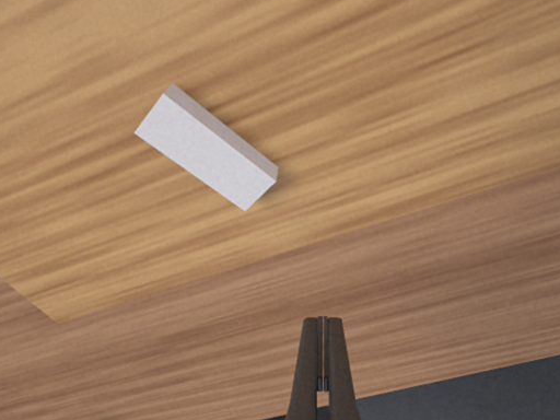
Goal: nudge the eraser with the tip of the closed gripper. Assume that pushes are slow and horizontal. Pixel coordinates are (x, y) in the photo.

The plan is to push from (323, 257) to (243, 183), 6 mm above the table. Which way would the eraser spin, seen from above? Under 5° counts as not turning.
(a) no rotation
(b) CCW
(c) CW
a
